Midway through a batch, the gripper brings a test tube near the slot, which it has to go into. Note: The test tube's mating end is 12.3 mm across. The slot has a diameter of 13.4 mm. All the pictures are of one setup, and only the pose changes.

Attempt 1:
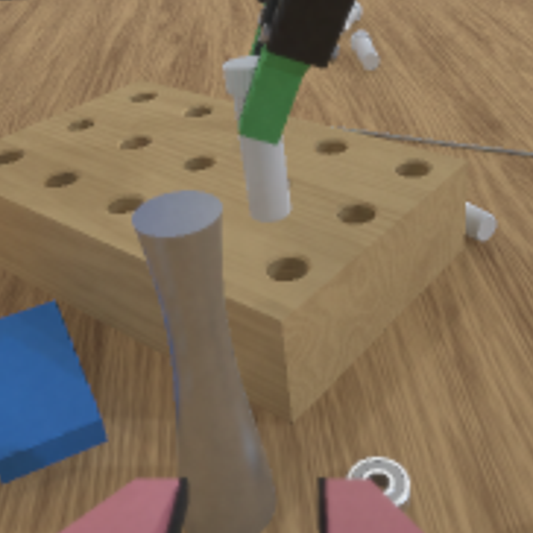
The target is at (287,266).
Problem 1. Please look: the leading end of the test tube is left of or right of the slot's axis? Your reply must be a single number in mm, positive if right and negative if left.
-3

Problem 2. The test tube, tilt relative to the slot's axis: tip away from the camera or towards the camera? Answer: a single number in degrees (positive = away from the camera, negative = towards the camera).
-6

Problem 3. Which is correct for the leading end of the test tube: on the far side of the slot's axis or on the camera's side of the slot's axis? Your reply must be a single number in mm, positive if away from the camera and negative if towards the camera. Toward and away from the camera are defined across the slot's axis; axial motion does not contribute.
-4

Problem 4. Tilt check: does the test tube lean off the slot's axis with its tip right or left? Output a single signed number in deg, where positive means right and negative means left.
2
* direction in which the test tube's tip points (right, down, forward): [0.10, 0.91, 0.39]

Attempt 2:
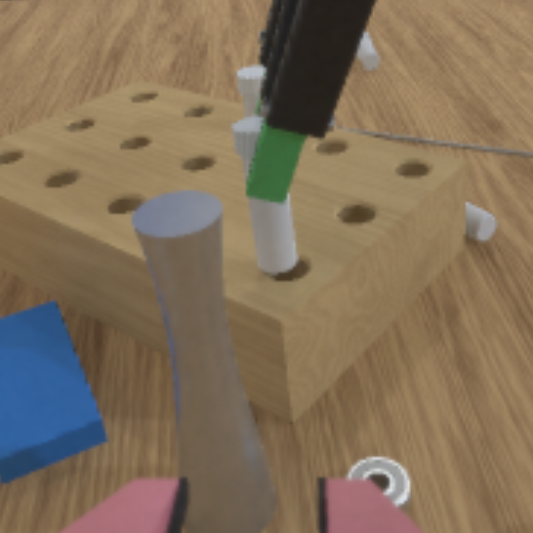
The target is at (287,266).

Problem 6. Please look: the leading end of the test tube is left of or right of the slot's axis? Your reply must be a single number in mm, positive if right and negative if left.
-3

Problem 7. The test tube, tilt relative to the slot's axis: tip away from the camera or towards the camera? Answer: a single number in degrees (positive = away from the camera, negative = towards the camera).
-5

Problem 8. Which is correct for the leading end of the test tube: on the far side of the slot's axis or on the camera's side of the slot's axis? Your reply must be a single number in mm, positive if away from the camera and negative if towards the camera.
-3

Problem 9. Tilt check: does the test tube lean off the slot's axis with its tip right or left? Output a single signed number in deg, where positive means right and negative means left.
2
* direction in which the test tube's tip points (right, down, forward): [0.10, 0.91, 0.40]

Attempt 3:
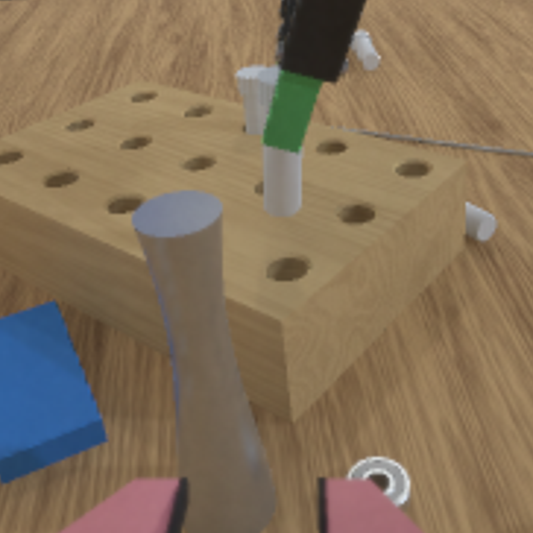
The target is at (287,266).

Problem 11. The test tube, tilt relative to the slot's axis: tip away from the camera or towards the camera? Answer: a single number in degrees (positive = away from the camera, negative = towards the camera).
4

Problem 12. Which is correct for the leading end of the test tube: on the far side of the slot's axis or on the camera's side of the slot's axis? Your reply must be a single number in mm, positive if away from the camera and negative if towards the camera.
14

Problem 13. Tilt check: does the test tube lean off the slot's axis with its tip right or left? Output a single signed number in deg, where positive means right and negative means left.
-5
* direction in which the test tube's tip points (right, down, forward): [-0.03, 0.84, 0.53]

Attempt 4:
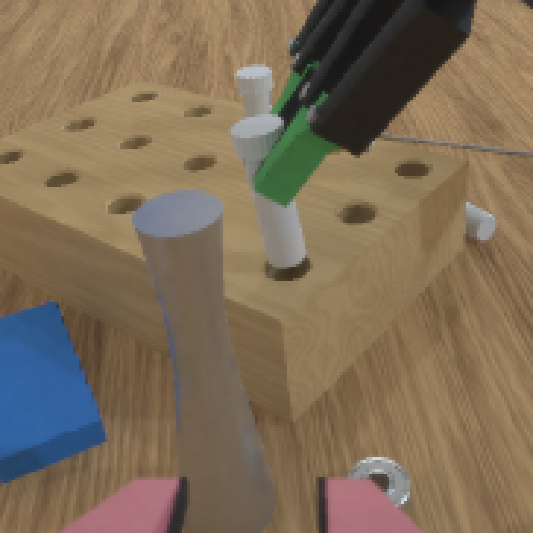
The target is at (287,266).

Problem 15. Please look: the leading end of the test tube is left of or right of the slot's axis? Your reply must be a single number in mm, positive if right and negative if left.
0

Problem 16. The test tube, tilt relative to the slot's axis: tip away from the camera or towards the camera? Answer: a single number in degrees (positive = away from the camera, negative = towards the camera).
-1

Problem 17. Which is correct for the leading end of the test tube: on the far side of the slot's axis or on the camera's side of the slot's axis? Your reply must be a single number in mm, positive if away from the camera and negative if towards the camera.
2

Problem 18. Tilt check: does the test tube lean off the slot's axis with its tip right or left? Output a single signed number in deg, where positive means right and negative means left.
6
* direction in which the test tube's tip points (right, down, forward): [0.17, 0.86, 0.47]

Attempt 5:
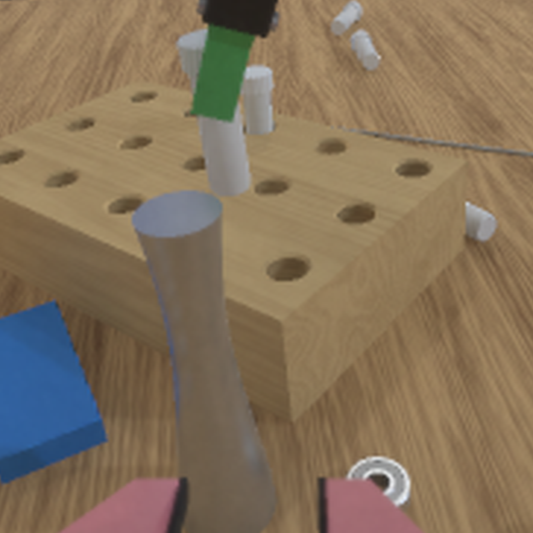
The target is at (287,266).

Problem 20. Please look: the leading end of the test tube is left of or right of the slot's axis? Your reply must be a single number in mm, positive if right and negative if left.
-14

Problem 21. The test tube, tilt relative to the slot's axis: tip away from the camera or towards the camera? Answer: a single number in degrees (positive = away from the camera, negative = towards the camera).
2

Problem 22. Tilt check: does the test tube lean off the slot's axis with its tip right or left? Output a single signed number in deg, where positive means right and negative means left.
2
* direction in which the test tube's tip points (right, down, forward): [0.09, 0.85, 0.52]

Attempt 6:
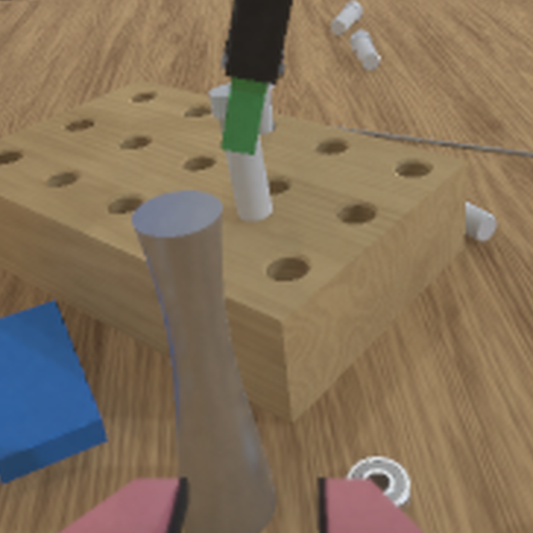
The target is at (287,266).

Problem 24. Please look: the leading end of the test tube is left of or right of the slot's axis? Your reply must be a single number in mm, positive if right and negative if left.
-8

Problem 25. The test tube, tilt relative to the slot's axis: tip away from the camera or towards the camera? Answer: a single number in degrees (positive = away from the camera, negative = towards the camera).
-5

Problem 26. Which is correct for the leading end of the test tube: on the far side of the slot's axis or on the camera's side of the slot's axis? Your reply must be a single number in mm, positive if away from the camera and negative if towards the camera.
33

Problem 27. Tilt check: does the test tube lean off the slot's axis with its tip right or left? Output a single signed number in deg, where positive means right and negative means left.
4
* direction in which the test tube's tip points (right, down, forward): [0.14, 0.90, 0.41]

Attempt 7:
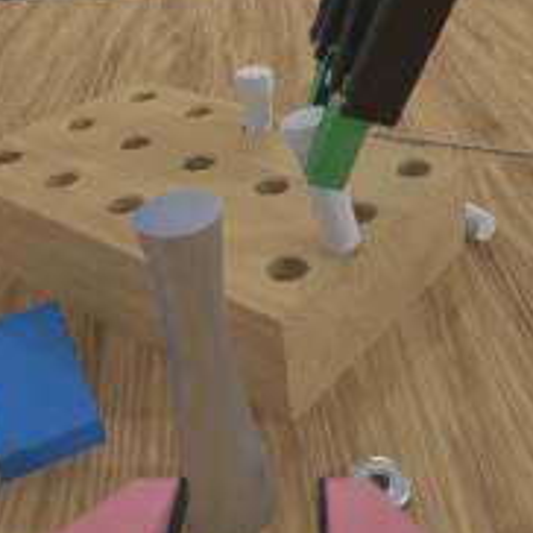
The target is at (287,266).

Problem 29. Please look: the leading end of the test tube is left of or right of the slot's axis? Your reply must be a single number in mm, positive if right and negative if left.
18

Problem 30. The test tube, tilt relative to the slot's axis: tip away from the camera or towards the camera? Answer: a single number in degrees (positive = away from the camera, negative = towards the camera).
0

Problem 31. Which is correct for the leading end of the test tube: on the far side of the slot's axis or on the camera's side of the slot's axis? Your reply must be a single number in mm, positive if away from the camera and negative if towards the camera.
9

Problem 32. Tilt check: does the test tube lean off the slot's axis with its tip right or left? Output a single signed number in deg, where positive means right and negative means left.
11
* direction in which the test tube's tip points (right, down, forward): [0.25, 0.84, 0.48]
